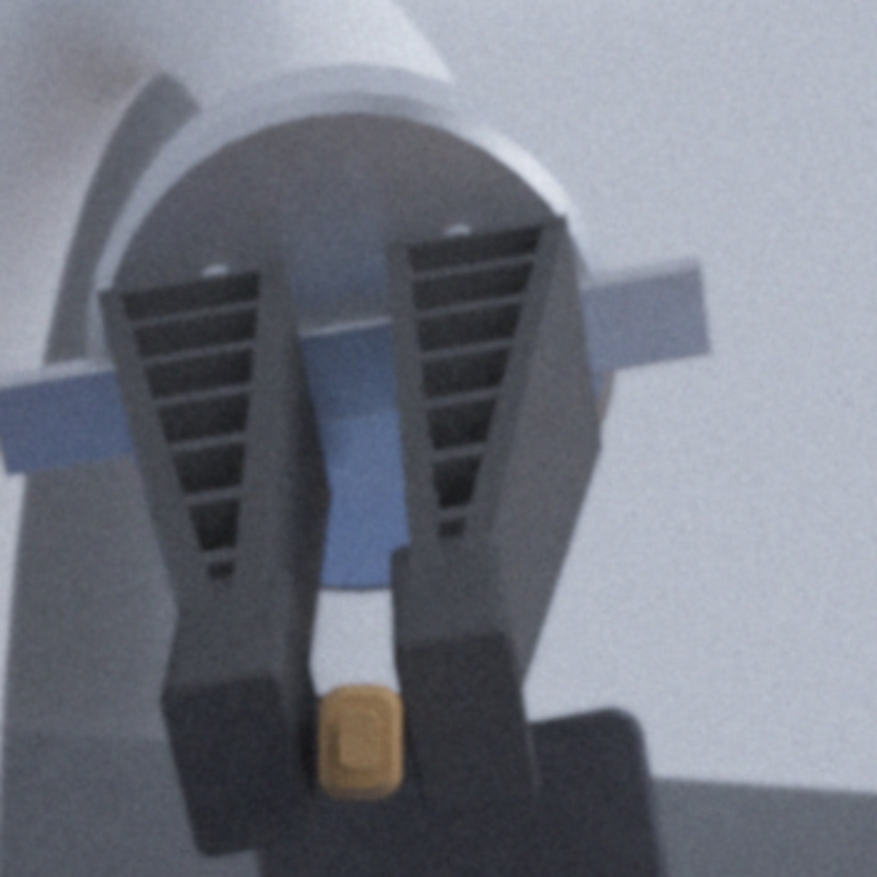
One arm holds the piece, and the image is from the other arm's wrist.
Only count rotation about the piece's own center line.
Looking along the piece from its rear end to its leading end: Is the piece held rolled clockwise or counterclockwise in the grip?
counterclockwise
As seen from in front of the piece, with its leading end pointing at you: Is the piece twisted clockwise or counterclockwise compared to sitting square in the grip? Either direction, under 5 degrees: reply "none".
clockwise
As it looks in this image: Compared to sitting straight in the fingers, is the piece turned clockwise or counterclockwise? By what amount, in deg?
clockwise, 9 degrees
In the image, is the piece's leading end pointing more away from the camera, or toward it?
toward
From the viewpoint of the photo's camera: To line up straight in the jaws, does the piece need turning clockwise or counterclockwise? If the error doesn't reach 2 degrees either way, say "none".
counterclockwise
